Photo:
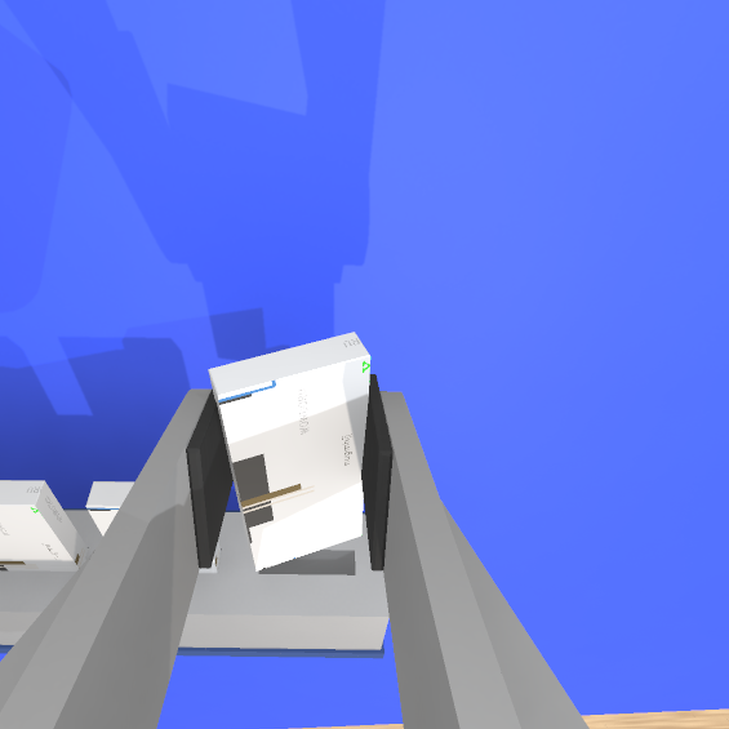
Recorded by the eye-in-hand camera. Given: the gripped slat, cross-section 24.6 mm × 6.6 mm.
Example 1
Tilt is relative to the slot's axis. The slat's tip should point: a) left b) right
a
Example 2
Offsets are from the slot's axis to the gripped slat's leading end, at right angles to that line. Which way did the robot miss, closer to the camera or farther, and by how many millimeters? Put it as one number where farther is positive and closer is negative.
-6.7 mm
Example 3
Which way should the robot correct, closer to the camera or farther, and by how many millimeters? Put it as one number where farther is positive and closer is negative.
+6.7 mm
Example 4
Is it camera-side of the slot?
Yes.
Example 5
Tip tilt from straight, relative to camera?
3° toward the camera.
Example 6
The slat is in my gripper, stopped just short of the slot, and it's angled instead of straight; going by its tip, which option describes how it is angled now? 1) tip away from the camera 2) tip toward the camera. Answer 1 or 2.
2
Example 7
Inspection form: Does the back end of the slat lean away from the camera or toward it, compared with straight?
The back end leans 3° away from the camera.
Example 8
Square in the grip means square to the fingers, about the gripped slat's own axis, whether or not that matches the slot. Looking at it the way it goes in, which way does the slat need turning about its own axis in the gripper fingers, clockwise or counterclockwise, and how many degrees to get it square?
21° clockwise
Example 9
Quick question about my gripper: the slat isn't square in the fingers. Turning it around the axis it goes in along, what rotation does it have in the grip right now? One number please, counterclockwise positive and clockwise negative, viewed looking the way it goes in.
21°
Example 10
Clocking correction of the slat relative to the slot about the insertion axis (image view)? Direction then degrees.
CW 21 deg
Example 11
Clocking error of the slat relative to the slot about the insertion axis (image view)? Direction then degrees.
CCW 21 deg
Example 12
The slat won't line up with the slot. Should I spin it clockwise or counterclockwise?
Spin it 21° clockwise.
